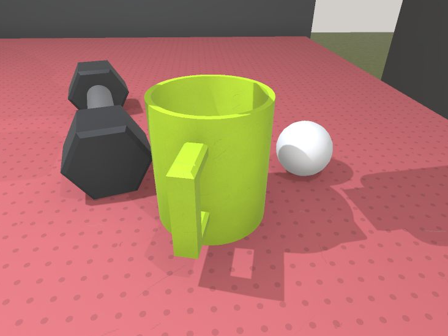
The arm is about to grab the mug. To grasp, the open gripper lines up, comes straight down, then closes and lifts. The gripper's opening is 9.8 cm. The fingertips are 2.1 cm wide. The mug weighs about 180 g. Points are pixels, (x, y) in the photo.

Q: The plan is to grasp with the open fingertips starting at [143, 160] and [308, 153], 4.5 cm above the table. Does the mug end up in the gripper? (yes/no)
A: yes
